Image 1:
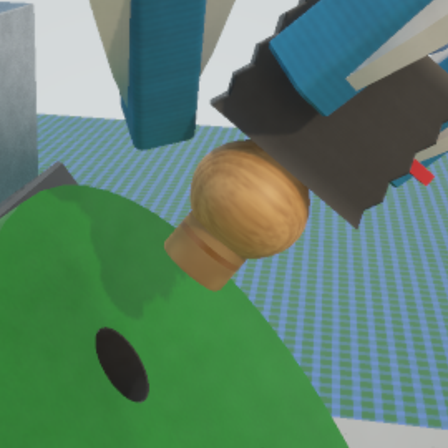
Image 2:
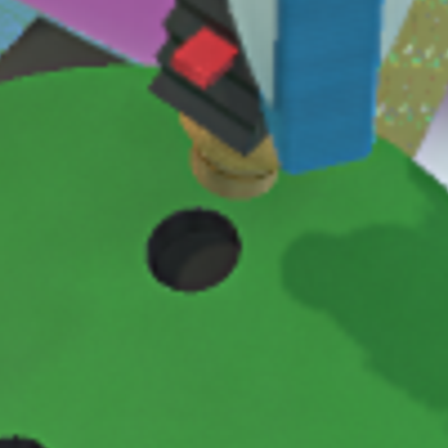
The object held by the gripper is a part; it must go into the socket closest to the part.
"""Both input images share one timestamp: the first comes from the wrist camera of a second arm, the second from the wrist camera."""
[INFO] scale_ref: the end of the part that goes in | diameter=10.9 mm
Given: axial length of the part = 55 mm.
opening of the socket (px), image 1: (122, 364)
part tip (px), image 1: (190, 267)
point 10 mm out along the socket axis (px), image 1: (174, 333)
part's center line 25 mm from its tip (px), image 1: (303, 136)
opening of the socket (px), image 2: (193, 249)
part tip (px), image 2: (233, 165)
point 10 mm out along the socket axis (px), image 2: (181, 211)
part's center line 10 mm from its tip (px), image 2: (249, 113)
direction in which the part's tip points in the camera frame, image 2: [-0.24, 0.46, 0.86]
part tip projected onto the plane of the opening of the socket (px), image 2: (248, 231)
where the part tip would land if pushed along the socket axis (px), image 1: (106, 320)
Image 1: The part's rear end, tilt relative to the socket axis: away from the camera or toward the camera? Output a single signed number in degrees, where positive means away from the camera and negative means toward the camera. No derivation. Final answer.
8
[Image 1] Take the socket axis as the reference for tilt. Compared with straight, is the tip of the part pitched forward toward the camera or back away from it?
The tip is pitched forward toward the camera.
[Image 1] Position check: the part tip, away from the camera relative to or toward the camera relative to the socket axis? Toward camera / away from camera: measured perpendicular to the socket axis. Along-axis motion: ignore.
away
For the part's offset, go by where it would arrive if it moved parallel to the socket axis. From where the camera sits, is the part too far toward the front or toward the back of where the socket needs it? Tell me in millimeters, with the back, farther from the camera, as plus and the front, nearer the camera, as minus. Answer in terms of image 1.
+3.1 mm
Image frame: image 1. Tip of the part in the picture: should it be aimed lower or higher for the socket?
higher
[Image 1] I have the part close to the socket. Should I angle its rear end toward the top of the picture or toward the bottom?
Bottom
